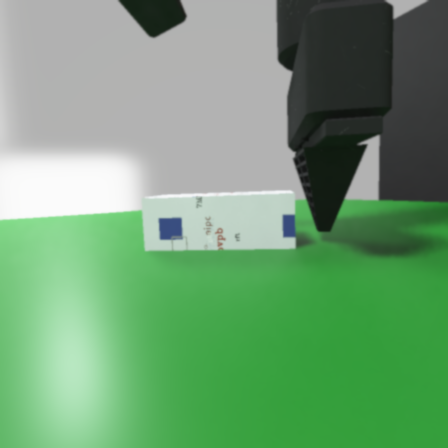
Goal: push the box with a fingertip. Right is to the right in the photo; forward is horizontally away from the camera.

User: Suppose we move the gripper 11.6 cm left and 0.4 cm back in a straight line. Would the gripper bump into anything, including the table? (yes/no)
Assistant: yes
